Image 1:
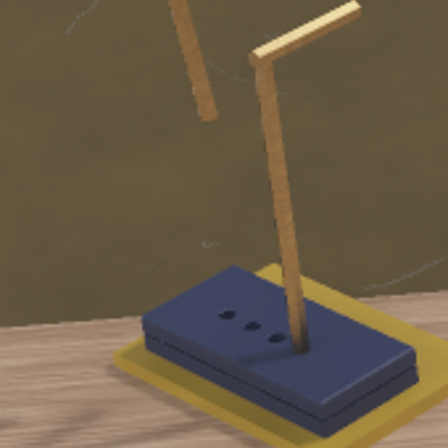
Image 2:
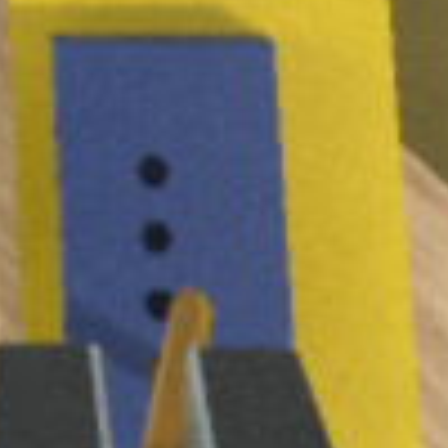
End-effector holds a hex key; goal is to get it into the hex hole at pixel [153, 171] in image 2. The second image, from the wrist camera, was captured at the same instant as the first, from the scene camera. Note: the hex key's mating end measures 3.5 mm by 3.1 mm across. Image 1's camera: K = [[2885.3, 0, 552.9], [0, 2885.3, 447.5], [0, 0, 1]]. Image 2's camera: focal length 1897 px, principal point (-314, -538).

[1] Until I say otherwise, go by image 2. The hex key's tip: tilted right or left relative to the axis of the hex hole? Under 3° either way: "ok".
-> Right
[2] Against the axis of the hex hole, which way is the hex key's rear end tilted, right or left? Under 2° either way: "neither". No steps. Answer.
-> Left
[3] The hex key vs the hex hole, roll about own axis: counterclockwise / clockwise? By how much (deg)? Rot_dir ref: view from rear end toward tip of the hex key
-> Can't tell exactly from this view: somewhere between 12° clockwise and 20° counterclockwise. A closer look or another angle would help.
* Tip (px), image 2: (191, 307)
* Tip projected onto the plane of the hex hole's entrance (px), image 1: (239, 319)
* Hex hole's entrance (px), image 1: (227, 314)
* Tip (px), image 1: (209, 117)
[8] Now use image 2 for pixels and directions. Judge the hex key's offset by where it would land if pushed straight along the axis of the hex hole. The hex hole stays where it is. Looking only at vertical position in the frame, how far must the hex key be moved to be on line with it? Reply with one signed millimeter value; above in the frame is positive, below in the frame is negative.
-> +3.3 mm
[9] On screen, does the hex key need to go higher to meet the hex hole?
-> Yes
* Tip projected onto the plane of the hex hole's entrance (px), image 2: (156, 202)
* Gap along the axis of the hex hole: 43.5 mm
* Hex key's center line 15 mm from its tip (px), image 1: (190, 48)
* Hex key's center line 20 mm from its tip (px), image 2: (181, 372)
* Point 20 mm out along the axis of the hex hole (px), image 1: (214, 224)
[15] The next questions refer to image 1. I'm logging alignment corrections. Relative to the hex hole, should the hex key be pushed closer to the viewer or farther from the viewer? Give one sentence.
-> It should be pushed farther from the viewer.
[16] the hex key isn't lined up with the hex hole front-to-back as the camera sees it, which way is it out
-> forward, toward the camera
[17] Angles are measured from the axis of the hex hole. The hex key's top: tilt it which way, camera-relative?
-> Away from the camera.
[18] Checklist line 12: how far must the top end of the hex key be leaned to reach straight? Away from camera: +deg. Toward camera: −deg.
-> 4°
